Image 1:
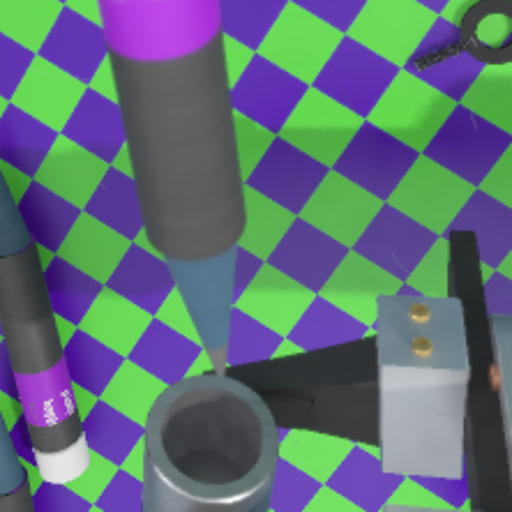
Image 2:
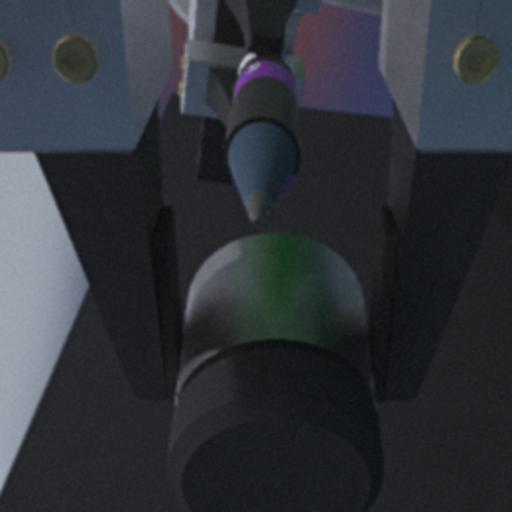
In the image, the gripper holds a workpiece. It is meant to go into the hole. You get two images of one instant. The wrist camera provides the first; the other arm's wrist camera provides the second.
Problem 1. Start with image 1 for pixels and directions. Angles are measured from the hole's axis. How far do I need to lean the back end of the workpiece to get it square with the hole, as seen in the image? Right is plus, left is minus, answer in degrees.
10°
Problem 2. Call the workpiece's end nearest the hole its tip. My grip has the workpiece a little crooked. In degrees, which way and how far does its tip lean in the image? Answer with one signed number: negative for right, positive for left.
-10°
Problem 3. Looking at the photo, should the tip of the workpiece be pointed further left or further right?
It should be pointed further left.
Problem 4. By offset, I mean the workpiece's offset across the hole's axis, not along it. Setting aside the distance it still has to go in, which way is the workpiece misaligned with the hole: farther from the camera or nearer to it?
Nearer
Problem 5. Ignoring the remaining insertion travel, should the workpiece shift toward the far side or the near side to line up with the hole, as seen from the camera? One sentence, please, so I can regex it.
It should shift toward the far side.
